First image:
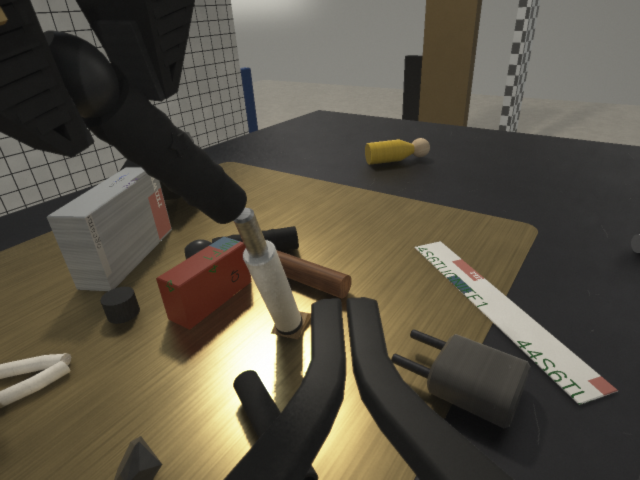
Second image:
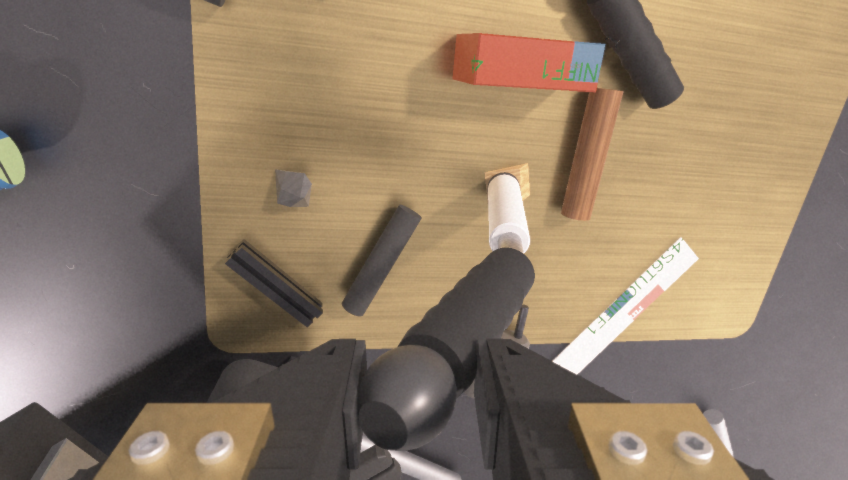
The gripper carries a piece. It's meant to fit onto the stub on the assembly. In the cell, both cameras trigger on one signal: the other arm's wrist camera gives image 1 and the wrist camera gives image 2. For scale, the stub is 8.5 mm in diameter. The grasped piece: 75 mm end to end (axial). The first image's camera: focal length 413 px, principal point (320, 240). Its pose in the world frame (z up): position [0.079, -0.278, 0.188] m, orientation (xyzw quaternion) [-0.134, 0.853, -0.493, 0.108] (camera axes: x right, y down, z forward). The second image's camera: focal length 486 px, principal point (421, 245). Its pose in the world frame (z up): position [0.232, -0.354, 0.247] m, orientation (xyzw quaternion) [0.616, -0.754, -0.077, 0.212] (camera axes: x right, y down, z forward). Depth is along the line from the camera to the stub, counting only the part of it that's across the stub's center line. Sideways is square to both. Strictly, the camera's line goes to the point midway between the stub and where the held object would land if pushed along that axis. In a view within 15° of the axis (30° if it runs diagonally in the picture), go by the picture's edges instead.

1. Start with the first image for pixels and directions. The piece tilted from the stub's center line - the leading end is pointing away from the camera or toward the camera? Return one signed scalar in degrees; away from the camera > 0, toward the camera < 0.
8
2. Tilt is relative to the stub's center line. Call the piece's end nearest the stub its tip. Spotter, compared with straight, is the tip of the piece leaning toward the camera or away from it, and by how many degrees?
Away from the camera, 8°
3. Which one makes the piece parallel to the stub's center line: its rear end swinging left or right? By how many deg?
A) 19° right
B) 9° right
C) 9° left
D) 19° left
A
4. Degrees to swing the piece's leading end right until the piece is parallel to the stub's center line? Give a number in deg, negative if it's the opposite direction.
-19
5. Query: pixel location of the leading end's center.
(228, 205)
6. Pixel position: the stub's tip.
(242, 213)
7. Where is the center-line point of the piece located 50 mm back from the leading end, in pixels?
(124, 117)
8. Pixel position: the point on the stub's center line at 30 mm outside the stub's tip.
(215, 149)
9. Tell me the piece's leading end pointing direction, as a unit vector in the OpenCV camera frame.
[0.39, 0.40, 0.83]
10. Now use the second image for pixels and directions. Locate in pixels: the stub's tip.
(513, 273)
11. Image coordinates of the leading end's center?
(508, 272)
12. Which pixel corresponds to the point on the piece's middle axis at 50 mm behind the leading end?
(441, 354)
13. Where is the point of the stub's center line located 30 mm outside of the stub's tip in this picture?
(519, 330)
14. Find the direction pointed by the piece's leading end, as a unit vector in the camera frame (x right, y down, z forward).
[0.44, -0.30, 0.85]
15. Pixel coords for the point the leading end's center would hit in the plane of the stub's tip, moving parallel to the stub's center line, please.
(507, 264)
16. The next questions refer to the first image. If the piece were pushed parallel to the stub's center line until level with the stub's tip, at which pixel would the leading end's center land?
(233, 215)
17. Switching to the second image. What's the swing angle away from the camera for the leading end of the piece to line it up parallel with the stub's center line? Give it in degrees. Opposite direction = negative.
-9
